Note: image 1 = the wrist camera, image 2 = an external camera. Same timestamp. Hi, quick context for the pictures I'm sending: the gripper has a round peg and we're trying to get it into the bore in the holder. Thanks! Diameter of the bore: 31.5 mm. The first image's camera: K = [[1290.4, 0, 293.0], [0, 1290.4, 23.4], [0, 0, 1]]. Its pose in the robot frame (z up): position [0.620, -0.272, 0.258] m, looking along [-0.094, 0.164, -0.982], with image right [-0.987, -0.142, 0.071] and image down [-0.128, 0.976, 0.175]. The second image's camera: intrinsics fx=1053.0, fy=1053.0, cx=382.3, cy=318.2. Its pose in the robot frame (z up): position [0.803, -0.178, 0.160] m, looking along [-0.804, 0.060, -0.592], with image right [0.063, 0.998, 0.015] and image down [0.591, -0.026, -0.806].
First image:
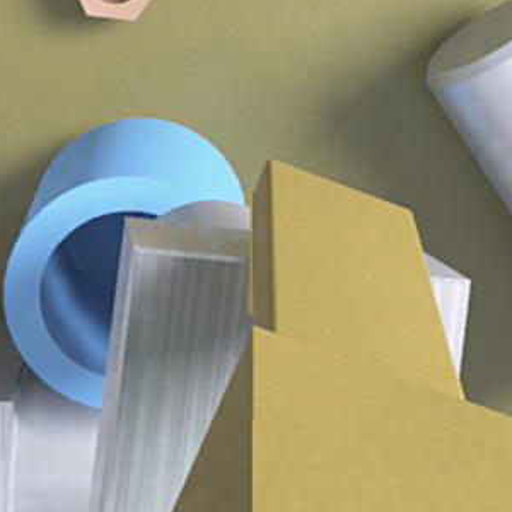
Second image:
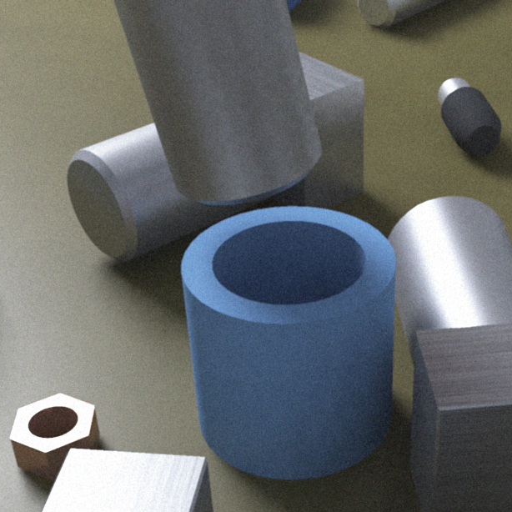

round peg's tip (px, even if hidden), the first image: (209, 292)
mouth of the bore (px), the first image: (129, 296)
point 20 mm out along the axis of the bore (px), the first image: (122, 343)
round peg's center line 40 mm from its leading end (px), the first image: (238, 348)
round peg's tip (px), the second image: (250, 173)
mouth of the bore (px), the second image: (289, 260)
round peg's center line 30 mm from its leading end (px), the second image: (210, 33)
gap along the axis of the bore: 13.2 mm
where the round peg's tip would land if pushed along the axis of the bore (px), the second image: (254, 227)
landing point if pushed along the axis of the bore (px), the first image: (209, 263)

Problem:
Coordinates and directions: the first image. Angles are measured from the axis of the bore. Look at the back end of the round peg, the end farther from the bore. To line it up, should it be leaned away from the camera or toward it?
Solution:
Away

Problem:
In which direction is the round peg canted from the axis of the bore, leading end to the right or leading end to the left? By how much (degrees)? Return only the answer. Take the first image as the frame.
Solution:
left, 4 degrees

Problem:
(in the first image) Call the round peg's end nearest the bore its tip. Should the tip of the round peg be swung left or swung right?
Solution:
It should be swung right.

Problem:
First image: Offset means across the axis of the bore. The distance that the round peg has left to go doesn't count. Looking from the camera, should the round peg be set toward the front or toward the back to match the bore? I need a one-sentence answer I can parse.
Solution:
It should be set toward the back.

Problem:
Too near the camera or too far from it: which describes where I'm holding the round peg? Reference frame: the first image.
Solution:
Too near the camera.
